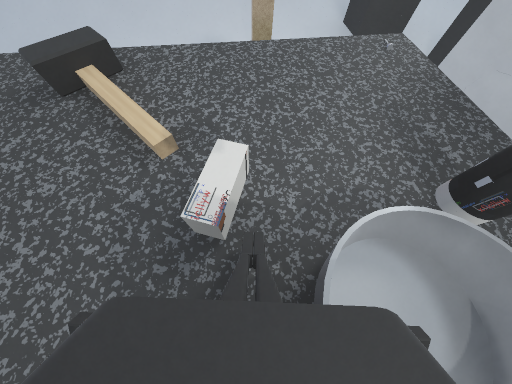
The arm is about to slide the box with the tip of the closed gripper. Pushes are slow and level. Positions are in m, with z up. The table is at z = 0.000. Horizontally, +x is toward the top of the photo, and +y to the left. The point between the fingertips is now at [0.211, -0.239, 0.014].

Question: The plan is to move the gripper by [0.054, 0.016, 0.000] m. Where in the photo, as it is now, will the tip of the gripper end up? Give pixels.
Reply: [237, 181]

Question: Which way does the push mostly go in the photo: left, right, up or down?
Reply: up

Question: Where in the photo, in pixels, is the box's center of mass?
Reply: [221, 189]

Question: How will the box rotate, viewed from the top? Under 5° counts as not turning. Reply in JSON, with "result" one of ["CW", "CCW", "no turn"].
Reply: {"result": "CCW"}
